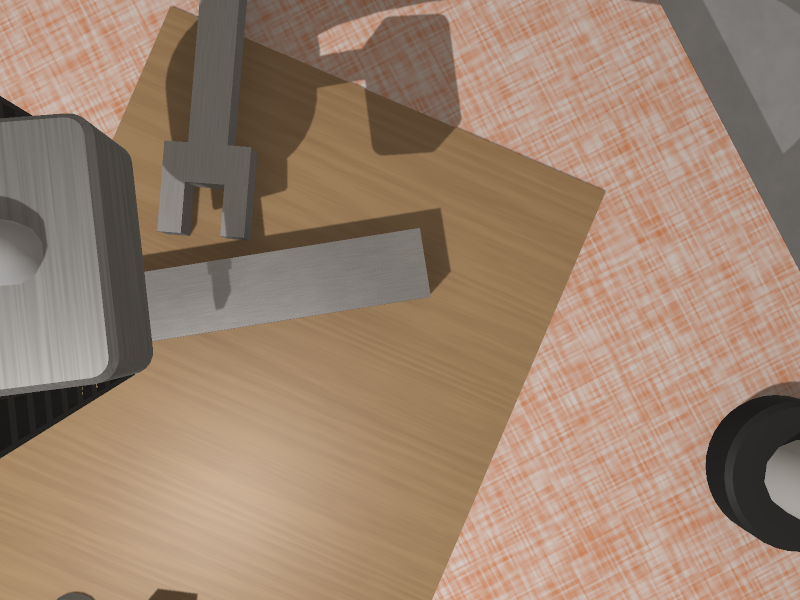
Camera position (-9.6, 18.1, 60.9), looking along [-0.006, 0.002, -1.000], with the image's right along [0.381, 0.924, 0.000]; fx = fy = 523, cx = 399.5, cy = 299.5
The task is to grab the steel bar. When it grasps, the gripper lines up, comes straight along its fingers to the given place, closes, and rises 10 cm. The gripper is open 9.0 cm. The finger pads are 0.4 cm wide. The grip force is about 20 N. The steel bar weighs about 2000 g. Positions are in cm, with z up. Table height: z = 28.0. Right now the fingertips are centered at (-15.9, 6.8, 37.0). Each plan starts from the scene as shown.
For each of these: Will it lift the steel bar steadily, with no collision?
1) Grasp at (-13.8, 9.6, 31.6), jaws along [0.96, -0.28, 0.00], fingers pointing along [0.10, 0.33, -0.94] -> No
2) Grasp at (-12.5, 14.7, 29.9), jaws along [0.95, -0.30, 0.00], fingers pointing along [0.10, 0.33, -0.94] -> No
